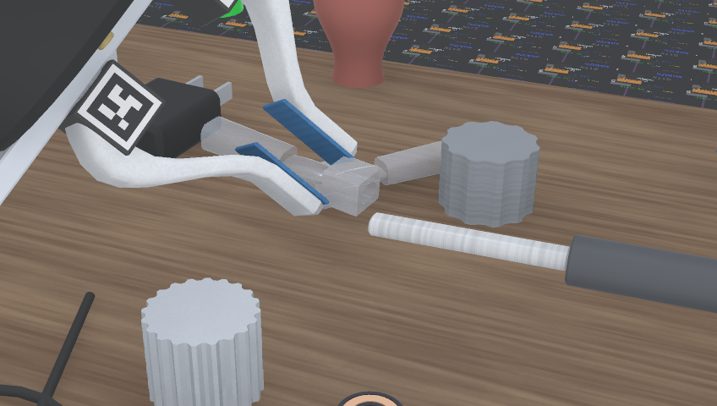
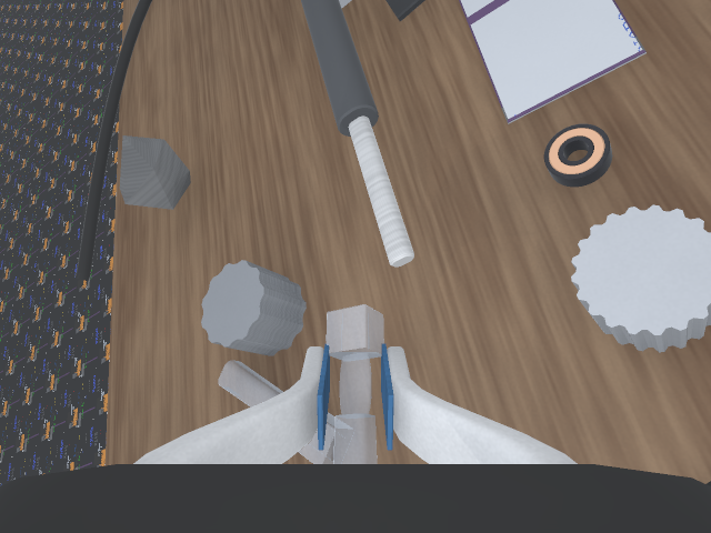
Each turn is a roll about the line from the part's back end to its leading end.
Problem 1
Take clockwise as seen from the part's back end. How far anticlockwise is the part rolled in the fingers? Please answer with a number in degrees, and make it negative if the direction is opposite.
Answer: 31.7
